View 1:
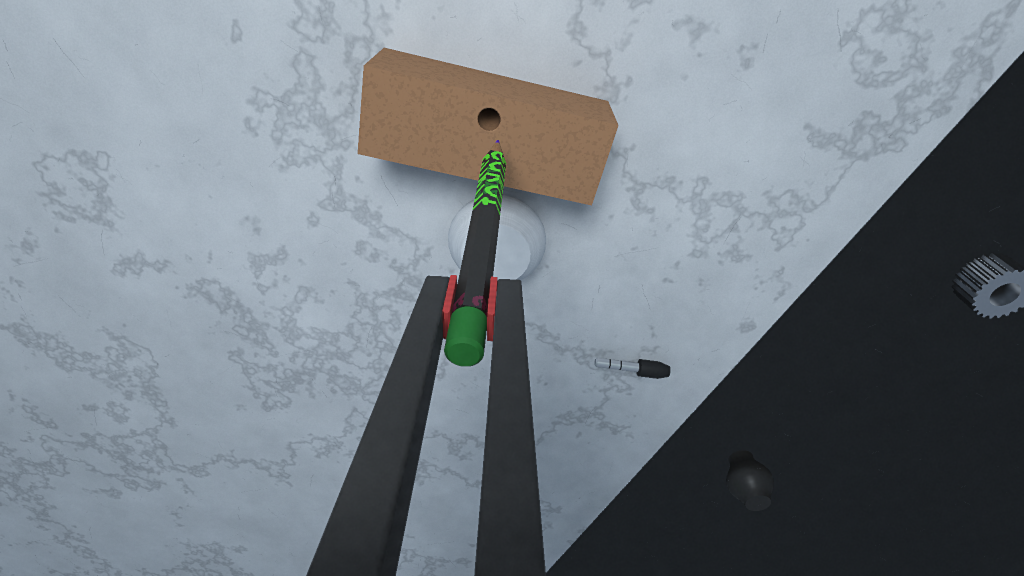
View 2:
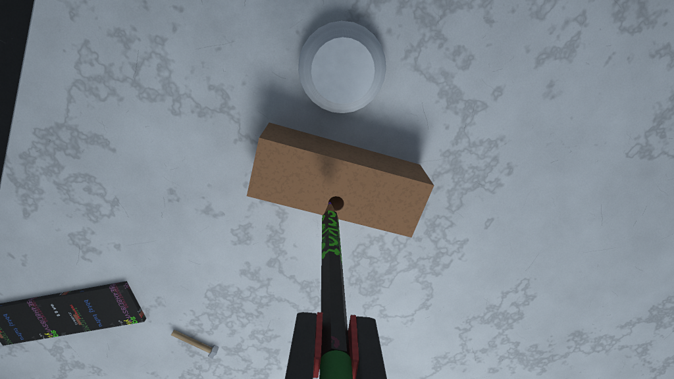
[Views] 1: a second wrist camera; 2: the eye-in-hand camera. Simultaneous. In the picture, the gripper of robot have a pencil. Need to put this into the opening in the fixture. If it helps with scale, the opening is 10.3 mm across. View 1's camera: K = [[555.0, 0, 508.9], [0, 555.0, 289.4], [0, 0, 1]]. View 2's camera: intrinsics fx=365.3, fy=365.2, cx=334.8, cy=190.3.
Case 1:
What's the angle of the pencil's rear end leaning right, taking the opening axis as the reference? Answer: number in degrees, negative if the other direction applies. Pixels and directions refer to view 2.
1
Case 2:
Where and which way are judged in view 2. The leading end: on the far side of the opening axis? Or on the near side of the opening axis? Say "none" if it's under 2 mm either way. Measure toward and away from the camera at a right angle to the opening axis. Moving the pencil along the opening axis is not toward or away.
Near side
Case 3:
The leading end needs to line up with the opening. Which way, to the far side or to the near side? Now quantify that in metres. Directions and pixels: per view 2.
Far side, 0.006 m
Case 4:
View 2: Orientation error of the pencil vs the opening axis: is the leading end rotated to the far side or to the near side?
Far side
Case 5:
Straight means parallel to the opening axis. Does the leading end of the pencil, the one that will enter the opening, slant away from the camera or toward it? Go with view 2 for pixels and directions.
away
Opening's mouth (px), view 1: (489, 119)
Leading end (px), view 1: (497, 140)
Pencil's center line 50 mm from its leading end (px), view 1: (489, 191)
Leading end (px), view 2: (329, 202)
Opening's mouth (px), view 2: (336, 203)
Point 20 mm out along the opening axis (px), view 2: (336, 217)
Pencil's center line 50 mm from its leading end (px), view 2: (331, 242)
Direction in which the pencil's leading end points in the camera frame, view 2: [-0.03, -0.36, 0.93]
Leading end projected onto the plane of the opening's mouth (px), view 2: (329, 195)
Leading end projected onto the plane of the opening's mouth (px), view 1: (499, 132)
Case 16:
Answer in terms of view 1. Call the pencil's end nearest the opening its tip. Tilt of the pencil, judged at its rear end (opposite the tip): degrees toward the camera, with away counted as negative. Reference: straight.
-3°
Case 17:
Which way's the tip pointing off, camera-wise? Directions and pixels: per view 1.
Toward the camera.
